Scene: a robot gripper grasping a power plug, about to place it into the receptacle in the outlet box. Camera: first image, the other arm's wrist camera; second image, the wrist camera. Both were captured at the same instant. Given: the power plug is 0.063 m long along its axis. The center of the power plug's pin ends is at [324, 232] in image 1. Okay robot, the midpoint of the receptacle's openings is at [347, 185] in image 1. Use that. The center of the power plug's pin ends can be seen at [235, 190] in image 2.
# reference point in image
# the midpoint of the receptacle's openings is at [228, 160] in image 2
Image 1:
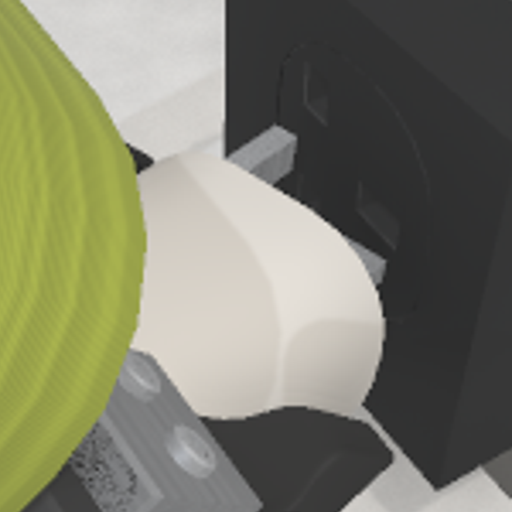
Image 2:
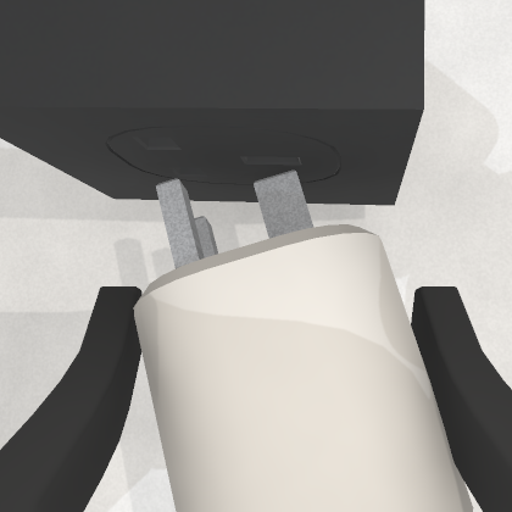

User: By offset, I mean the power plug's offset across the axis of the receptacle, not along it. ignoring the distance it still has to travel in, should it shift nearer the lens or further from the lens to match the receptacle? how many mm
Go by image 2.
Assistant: nearer the lens, 7.5 mm

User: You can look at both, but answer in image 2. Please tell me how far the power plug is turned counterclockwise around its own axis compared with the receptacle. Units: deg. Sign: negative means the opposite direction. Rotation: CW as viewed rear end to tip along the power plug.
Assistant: -1

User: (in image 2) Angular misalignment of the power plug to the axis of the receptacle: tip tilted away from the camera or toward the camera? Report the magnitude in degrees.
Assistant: away, 11 deg

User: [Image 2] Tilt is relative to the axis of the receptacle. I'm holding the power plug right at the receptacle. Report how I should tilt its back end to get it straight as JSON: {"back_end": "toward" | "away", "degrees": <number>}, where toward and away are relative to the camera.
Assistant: {"back_end": "away", "degrees": 11}

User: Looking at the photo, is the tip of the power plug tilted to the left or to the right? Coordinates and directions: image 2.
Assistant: To the left.

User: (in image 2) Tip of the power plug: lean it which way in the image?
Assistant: Right
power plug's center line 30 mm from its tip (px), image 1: [197, 332]
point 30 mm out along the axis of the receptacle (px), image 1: [173, 262]
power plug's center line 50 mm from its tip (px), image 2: [314, 475]
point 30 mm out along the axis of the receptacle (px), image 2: [218, 337]
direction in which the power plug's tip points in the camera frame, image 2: [-0.26, -0.91, 0.33]
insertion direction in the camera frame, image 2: [0.05, -0.98, 0.18]
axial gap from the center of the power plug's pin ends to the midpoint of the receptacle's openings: 3.8 mm
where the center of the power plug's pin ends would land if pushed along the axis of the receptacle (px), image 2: [236, 169]
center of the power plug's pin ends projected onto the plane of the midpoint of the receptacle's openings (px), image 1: [344, 223]

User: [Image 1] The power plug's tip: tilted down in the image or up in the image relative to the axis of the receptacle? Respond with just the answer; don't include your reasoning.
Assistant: up

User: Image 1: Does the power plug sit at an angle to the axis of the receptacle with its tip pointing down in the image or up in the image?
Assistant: up

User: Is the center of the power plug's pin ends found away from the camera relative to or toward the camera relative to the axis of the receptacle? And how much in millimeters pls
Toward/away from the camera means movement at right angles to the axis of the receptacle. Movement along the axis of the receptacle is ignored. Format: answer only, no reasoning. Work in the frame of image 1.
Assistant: away, 5.8 mm

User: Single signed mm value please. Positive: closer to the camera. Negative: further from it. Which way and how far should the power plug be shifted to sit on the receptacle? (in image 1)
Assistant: 5.8
